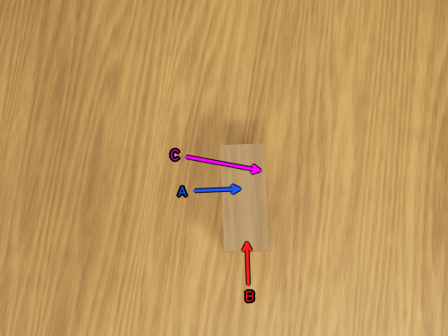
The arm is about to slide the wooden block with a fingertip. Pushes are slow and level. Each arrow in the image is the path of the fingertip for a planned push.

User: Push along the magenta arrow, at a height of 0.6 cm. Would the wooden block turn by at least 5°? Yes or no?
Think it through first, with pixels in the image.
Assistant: The push goes from (186, 156) to (259, 170).
In the image, it goes mostly right.
The center of mass is at (244, 200).
The push's line passes above the center of mass.
Pushing right, above the center of mass, turns it clockwise.
Answer: Yes
